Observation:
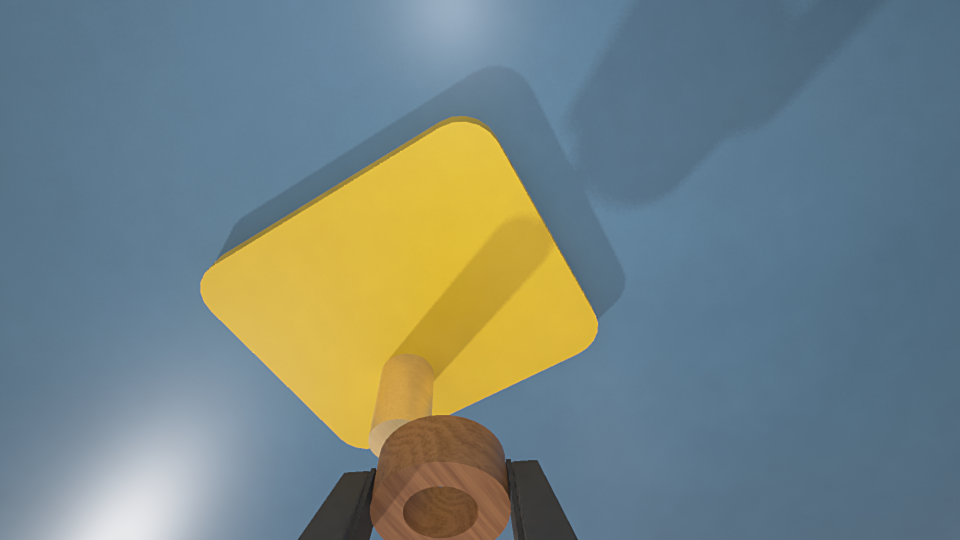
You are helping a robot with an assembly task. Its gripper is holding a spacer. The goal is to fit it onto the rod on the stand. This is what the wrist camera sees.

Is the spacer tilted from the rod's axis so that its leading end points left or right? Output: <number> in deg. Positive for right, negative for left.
0

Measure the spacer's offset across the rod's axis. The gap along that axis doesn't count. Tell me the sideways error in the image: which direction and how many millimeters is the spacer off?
Right, 12.4 mm

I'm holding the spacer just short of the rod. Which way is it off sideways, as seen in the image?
Right.

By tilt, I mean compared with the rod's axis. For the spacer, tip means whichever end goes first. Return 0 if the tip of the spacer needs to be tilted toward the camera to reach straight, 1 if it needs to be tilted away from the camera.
0

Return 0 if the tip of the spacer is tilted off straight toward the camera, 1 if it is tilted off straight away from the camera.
1
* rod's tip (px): (399, 442)
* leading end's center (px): (442, 462)
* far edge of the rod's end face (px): (398, 463)
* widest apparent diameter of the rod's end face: 62 px
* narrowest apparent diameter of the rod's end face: 44 px
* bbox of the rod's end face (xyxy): [368, 419, 430, 463]
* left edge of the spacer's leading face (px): (379, 459)
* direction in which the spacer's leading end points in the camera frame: [-0.04, -0.44, 0.90]
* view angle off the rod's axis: 47°
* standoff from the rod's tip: 7.5 mm
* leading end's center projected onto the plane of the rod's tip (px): (443, 441)
